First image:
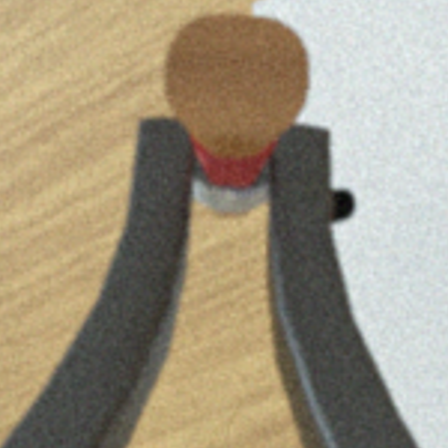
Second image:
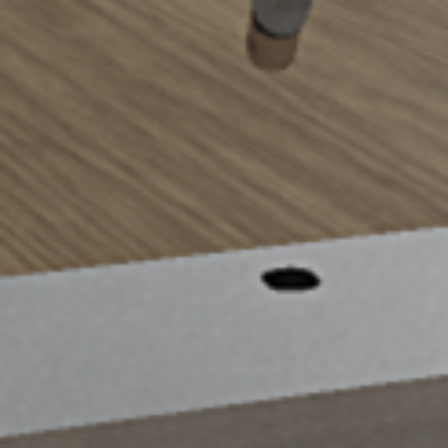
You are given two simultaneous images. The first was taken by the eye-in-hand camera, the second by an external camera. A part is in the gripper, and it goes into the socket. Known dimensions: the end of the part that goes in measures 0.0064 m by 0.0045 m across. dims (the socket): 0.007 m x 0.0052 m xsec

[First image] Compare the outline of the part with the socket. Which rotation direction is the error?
Clockwise
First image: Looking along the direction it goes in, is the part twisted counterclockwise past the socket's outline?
No.
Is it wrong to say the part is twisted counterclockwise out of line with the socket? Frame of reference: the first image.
Yes
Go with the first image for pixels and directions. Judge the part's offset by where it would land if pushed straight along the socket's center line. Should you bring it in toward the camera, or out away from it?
In toward the camera
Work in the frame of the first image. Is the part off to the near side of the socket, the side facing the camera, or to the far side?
far
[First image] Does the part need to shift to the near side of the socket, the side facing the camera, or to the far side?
near
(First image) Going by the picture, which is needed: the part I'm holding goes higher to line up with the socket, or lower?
higher
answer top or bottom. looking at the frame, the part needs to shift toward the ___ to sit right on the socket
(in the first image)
top
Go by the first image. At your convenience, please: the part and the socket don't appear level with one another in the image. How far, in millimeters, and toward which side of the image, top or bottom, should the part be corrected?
Toward the top, 2.2 mm
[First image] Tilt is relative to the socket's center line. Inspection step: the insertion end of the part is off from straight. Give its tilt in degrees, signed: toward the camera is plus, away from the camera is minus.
-33.1°
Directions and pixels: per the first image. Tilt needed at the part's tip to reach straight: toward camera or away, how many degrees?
Toward, 33.1°
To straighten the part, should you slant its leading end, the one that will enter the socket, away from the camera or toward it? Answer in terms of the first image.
toward
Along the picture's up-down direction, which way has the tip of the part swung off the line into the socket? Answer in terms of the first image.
Downward
